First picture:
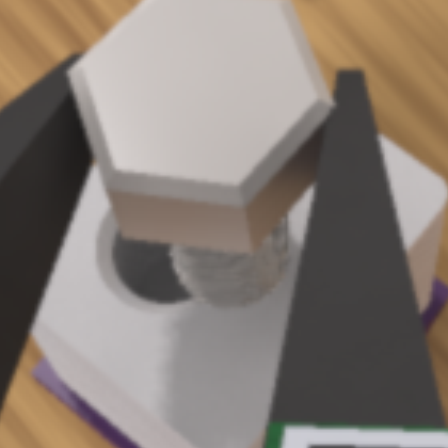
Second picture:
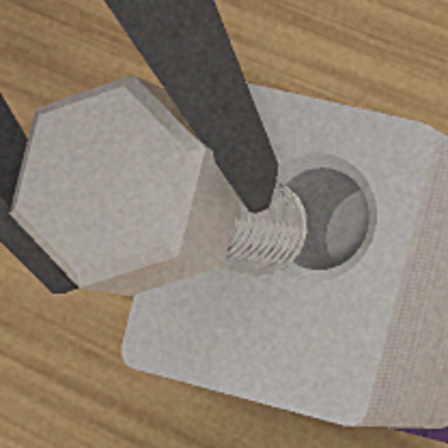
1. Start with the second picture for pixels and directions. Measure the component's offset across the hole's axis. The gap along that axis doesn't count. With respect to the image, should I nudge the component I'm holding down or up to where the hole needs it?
up
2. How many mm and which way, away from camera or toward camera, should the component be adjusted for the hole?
8.0 mm toward the camera.
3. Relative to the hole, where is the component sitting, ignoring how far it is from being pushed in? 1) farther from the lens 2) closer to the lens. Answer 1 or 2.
1
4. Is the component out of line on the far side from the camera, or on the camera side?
On the far side from the camera, 8.0 mm.
